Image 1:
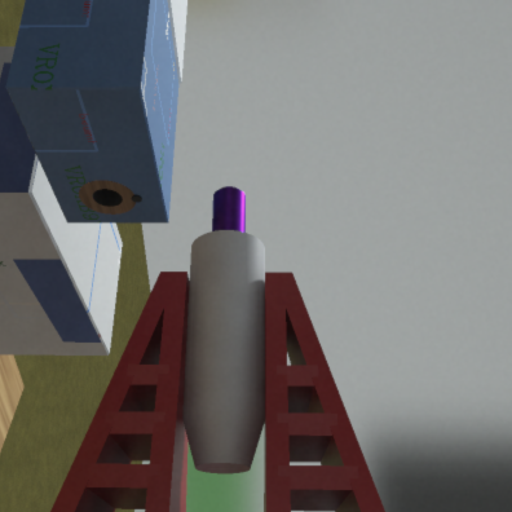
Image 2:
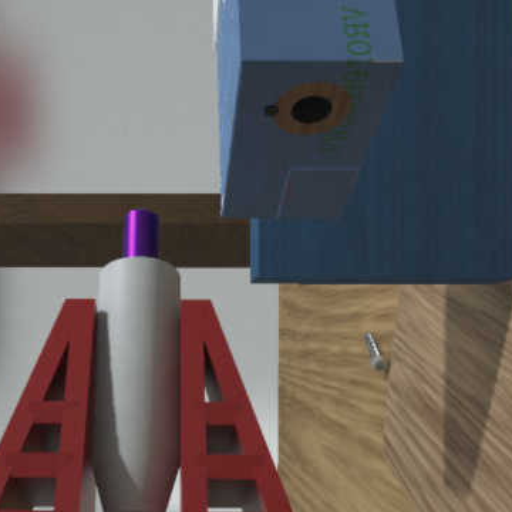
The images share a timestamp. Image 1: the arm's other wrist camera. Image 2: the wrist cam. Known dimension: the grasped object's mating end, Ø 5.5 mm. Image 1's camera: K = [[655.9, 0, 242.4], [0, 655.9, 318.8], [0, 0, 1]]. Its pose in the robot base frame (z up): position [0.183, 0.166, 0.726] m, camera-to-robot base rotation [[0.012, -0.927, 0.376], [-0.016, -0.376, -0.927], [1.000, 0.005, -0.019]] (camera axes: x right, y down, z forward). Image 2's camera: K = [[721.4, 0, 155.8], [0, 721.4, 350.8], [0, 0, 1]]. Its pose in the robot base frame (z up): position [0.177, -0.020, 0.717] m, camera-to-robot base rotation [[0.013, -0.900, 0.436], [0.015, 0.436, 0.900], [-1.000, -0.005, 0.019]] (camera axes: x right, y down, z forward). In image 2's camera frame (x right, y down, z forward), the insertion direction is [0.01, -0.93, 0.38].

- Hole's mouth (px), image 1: [107, 197]
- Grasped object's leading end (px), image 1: [229, 192]
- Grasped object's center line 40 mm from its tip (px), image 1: [223, 424]
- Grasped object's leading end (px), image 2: [141, 215]
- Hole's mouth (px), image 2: [311, 109]
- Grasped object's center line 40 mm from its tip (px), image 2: [135, 469]
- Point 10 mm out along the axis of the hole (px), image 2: [316, 168]
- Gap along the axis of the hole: 8.8 mm
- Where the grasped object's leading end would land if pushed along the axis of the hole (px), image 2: [142, 168]
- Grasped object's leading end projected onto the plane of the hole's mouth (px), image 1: [230, 151]

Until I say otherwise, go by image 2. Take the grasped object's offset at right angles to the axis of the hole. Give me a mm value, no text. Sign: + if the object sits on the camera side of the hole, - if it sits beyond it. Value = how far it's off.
-11.4

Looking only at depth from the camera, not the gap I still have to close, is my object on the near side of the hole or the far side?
It's on the far side.

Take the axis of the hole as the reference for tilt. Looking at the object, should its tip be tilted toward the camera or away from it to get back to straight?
toward

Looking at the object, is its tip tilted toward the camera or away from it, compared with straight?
away

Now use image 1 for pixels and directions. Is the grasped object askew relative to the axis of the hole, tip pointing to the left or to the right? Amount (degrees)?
0 degrees
